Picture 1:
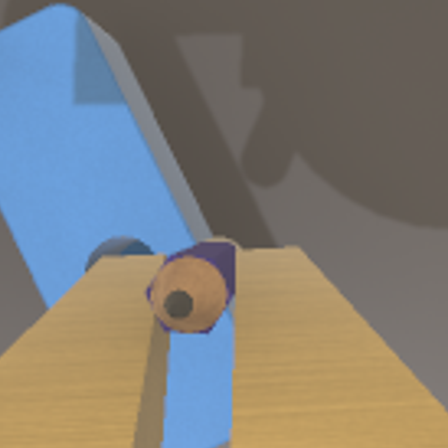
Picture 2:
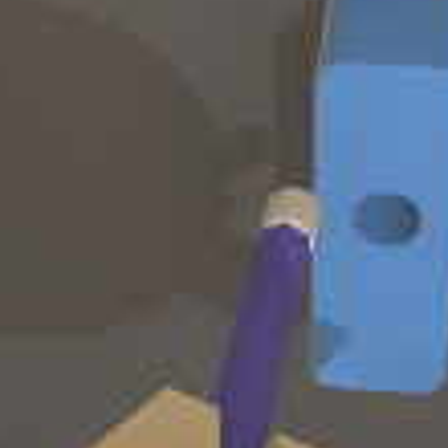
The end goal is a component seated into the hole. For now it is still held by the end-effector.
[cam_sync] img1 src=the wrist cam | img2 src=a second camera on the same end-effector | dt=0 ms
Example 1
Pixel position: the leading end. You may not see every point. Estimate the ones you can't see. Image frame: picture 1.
(219, 264)
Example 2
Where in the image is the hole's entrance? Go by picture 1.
(122, 273)
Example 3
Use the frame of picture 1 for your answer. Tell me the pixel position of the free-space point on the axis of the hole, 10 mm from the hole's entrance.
(109, 274)
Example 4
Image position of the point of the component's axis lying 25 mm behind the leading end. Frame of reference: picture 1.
(212, 271)
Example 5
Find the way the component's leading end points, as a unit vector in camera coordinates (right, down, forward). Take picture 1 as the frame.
[-0.05, 0.04, 1.00]
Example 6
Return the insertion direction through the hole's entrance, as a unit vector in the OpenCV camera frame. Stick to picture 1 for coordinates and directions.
[0.03, 0.07, 1.00]
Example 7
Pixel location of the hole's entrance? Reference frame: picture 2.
(386, 219)
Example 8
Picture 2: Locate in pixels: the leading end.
(295, 205)
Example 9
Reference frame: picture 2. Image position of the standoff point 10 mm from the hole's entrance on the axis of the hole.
(383, 261)
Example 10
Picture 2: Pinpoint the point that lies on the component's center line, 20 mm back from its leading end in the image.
(273, 287)
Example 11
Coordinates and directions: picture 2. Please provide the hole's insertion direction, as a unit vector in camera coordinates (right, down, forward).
[0.06, -0.73, 0.68]
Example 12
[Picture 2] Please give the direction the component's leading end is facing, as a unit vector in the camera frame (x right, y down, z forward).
[0.12, -0.67, 0.73]
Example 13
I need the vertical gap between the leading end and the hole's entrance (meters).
0.005 m
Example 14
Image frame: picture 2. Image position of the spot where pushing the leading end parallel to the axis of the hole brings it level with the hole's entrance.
(298, 186)
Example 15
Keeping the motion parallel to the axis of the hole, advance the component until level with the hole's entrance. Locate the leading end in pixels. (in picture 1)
(222, 264)
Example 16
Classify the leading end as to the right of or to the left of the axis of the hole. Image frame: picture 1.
Right
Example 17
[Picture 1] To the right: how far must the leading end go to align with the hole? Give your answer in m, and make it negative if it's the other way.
-0.016
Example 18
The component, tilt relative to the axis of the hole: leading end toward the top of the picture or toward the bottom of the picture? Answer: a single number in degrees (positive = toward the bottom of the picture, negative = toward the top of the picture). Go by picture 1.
-2
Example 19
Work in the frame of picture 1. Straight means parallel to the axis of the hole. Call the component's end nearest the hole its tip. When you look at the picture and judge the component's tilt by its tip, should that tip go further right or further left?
The tip should go further right.
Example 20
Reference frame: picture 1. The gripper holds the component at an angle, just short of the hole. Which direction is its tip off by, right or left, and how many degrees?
Left, 5 degrees
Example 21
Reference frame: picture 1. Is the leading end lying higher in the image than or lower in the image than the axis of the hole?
Higher
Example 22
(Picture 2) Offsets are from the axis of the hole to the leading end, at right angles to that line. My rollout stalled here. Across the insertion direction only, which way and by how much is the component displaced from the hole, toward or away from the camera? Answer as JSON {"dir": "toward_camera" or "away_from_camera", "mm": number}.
{"dir": "toward_camera", "mm": 5}
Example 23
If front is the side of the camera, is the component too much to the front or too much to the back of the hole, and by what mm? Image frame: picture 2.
Too much to the front, 5 mm.
